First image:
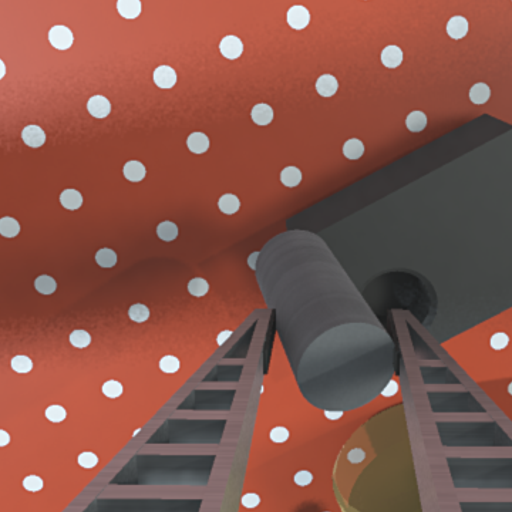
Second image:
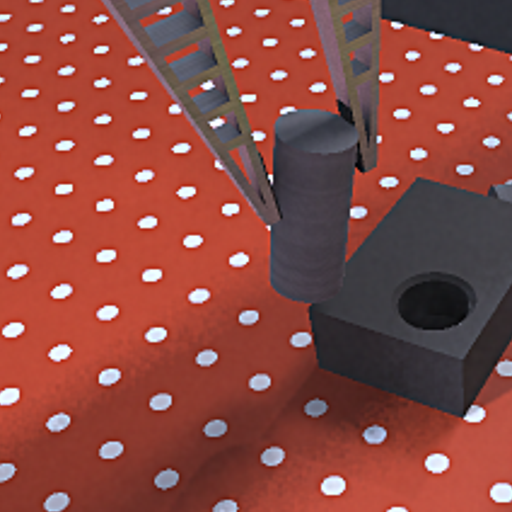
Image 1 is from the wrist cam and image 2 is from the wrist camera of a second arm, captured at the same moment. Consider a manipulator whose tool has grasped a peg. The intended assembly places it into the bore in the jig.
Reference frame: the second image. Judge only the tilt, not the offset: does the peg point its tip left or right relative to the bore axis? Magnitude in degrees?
Left, 11.0°
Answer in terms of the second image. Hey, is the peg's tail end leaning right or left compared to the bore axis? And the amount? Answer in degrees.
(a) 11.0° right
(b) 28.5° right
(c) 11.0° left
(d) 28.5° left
a
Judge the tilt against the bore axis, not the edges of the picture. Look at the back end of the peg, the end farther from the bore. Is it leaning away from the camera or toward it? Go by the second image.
Away
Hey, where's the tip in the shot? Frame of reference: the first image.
[293, 266]
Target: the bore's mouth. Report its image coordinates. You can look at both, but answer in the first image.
[395, 307]
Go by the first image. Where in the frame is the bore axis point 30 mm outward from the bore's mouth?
[417, 354]
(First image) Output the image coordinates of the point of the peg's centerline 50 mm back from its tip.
[344, 362]
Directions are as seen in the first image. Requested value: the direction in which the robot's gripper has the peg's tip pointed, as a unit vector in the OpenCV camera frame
[-0.28, -0.36, 0.89]
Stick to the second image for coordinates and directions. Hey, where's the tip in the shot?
[306, 279]
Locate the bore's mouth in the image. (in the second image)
[433, 300]
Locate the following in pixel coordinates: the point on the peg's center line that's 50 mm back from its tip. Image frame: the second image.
[316, 137]
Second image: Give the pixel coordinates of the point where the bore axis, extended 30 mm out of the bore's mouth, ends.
[430, 227]
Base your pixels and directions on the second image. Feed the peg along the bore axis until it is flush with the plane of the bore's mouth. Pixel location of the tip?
[311, 308]
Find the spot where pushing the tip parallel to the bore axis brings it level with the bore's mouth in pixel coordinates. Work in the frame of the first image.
[291, 250]
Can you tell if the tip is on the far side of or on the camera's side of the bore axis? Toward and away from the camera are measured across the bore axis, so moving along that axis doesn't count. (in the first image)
Camera's side
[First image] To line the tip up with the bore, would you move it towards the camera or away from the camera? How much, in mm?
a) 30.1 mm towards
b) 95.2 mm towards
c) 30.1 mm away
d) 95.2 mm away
c
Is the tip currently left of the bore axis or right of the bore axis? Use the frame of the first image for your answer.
Left
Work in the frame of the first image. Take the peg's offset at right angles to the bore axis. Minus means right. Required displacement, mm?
-26.5 mm
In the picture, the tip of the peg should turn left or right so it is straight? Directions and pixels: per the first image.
right
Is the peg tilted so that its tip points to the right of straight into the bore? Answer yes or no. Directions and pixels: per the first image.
no
